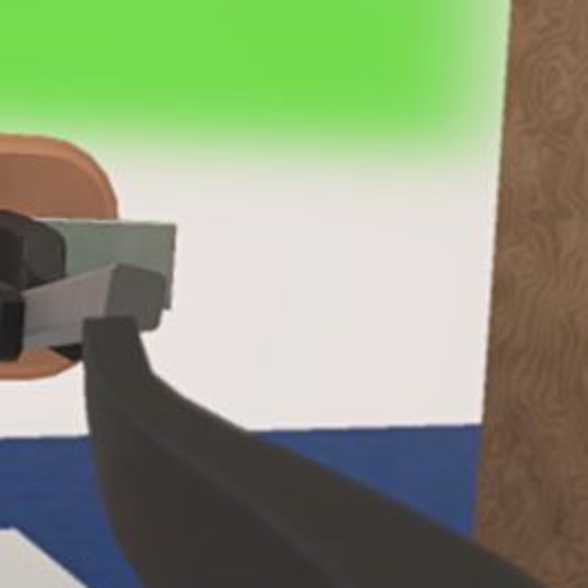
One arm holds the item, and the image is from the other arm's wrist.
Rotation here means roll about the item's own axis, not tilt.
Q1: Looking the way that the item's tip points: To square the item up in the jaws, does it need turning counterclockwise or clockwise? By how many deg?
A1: 12° clockwise
